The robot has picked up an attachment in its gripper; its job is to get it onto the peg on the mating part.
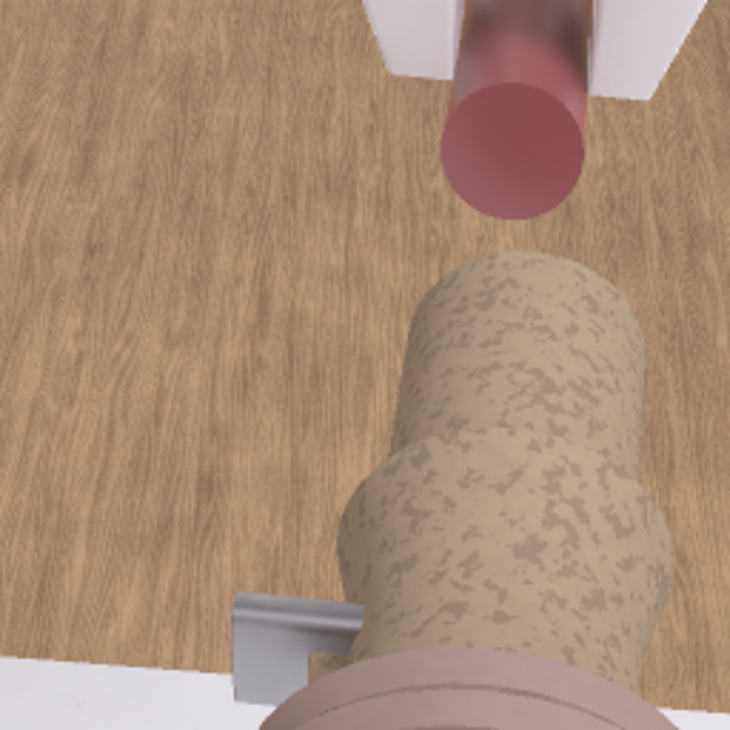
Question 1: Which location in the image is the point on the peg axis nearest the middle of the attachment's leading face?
(496, 284)
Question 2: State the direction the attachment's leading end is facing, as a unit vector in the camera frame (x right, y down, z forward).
[0.07, -0.76, 0.65]
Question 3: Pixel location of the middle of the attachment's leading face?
(526, 351)
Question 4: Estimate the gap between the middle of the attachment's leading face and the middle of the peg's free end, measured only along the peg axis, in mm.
20
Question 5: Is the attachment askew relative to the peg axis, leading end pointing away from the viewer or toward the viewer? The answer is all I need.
toward
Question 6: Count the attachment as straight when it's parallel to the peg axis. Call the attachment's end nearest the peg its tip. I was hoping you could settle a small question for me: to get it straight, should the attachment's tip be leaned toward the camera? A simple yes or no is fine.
No
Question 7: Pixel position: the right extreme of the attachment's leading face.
(644, 365)
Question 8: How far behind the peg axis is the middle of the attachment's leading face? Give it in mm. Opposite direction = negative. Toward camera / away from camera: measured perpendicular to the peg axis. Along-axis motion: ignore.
5
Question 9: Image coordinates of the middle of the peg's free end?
(512, 153)
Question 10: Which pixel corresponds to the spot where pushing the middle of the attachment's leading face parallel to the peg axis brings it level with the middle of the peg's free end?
(539, 216)
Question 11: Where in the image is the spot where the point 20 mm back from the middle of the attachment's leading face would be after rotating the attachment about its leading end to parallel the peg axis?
(510, 520)
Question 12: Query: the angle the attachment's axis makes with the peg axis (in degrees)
7
